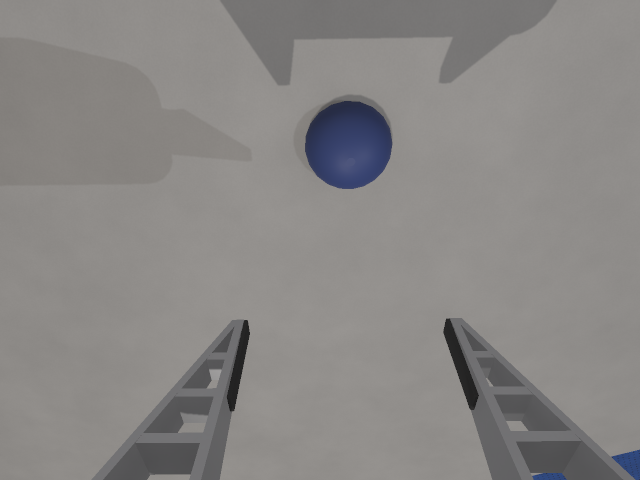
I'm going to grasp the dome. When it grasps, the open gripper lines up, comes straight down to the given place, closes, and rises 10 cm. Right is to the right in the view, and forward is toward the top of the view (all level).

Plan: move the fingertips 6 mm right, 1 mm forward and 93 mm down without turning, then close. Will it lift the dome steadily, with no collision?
No

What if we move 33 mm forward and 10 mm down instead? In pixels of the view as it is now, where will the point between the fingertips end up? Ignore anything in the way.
(348, 215)

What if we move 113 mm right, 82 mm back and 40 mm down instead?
(562, 387)

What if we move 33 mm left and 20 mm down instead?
(250, 283)

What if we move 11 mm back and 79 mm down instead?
(337, 224)
